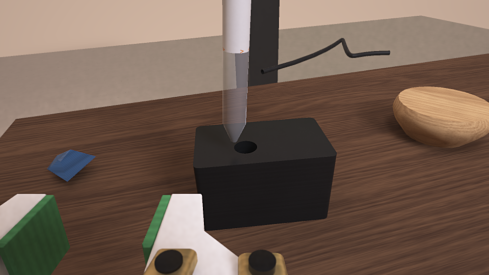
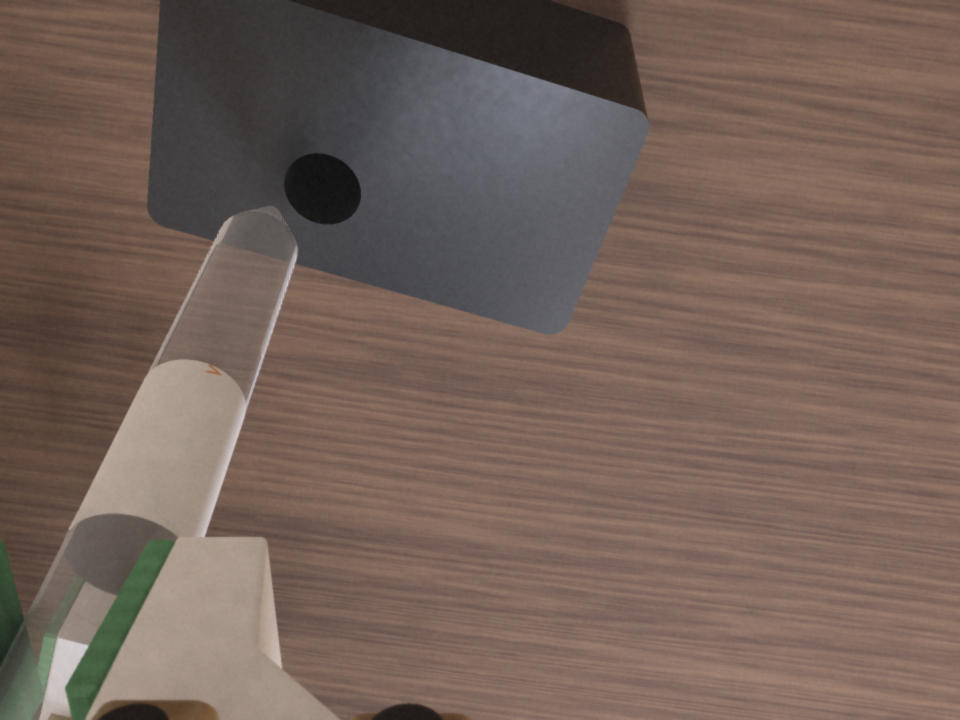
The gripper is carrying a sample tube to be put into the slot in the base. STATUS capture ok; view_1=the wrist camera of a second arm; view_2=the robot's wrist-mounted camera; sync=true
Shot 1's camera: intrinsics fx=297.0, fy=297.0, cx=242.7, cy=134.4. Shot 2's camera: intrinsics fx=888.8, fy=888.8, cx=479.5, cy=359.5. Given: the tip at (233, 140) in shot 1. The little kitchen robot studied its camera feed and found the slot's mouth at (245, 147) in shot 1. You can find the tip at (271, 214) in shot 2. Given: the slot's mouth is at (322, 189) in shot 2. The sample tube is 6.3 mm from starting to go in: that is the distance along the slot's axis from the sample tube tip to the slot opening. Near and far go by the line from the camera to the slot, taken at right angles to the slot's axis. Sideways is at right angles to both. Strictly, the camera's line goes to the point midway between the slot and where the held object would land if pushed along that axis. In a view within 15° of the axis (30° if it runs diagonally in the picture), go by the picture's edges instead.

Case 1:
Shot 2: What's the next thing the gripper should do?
Swing the sample tube's rear end 4° to the left and 2° further from the camera, pivoting on its tip. Move the sample tube 5.0 mm to the right and 4.6 mm nearer to the camera. Then slide it straight in.
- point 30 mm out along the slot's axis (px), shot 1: (243, 93)
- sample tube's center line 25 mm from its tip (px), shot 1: (234, 94)
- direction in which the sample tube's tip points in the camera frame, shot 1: [-0.03, 0.87, 0.49]
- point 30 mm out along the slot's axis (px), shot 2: (272, 291)
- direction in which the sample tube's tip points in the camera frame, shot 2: [0.00, -0.59, 0.81]
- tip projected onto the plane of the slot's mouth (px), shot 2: (281, 196)
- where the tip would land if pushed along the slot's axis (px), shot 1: (234, 151)
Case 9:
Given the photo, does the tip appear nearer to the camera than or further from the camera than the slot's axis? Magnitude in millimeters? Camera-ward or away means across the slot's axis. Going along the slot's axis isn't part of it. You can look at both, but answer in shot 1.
3.5 mm nearer
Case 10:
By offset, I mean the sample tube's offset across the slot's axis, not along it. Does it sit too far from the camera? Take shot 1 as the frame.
No.
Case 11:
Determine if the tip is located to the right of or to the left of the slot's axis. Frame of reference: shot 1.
left
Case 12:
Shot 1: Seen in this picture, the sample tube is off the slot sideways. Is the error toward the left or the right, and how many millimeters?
Toward the left, 5.8 mm
